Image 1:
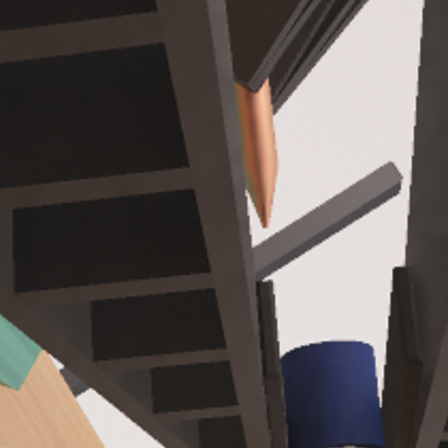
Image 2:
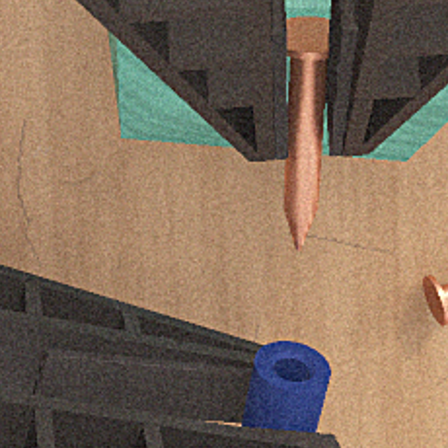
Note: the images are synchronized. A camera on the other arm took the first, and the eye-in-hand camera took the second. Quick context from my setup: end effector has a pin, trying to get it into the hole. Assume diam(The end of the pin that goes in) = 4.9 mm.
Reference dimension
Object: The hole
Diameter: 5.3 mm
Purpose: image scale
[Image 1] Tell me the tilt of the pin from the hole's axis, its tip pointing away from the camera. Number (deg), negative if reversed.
7
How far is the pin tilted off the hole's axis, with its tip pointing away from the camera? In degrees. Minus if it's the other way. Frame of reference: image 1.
7
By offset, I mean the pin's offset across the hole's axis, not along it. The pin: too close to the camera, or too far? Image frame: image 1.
Too close
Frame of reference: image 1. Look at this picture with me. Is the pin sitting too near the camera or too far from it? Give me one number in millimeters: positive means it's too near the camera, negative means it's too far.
+0.9 mm
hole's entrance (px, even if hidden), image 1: (326, 355)
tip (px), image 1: (265, 227)
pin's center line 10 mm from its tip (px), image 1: (256, 147)
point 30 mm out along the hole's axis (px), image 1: (304, 123)
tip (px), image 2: (298, 249)
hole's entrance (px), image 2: (292, 366)
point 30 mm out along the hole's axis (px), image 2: (332, 194)
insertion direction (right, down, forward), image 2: [-0.12, 0.83, 0.54]
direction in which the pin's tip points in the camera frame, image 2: [0.01, 0.84, 0.54]
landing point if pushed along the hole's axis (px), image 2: (278, 339)
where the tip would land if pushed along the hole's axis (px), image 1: (277, 358)
